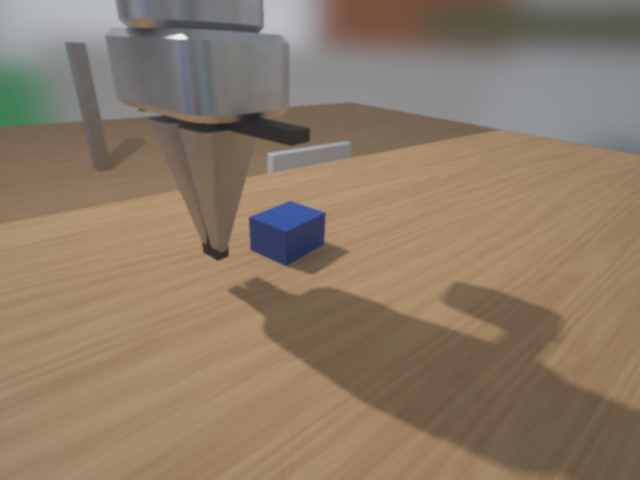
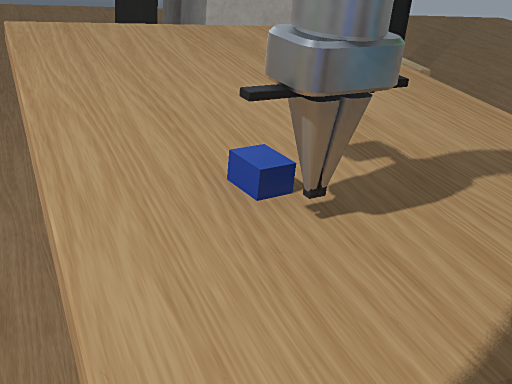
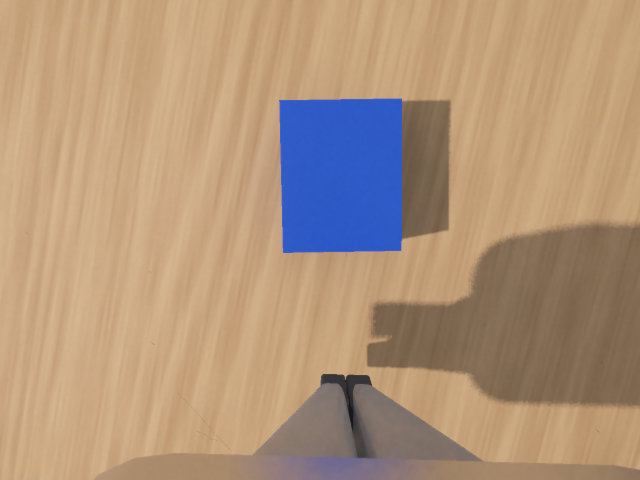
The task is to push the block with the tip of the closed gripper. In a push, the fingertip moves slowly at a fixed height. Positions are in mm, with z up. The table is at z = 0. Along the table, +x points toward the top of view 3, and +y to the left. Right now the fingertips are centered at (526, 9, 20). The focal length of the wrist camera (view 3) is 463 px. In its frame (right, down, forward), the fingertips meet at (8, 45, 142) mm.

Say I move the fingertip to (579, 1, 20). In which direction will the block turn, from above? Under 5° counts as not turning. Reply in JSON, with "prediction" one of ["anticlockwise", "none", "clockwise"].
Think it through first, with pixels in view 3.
The push goes from (345, 387) to (371, 214).
In view 3, it goes mostly up.
The center of mass is at (339, 178).
The push's line passes right of the center of mass.
Pushing up, right of the center of mass, turns it counterclockwise.
Answer: {"prediction": "anticlockwise"}
